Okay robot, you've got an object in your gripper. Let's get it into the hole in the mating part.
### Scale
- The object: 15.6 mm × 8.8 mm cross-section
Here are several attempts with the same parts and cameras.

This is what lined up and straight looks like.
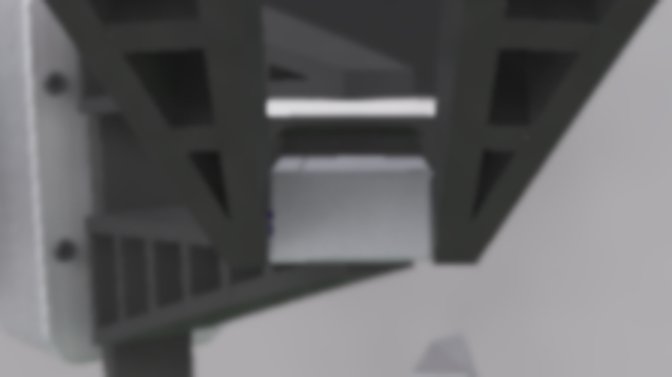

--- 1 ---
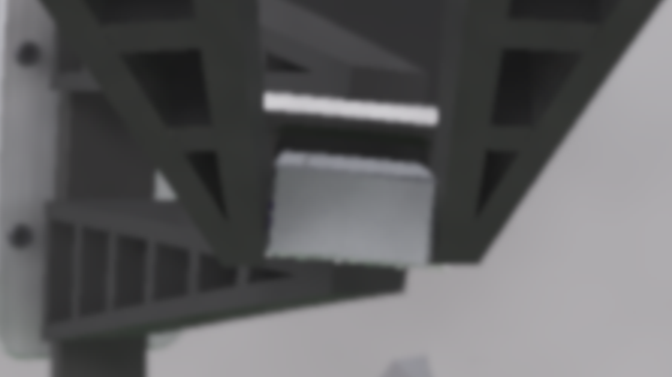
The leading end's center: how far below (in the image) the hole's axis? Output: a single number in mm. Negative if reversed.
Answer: 0.4

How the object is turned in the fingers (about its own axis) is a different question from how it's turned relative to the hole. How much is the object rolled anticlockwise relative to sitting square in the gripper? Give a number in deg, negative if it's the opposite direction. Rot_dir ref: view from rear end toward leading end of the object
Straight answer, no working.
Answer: -6

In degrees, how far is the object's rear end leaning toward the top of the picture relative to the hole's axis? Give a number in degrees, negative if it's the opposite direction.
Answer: 0

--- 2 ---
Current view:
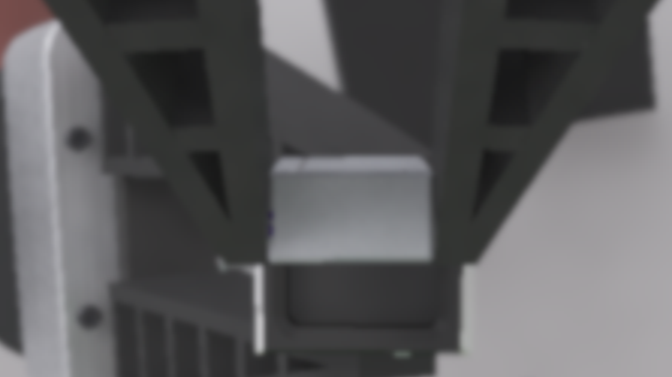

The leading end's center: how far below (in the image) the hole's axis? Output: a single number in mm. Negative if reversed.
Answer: -11.2

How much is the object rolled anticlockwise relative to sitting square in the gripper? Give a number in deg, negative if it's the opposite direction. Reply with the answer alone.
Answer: 0

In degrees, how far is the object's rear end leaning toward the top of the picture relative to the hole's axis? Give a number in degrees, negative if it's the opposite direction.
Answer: 0
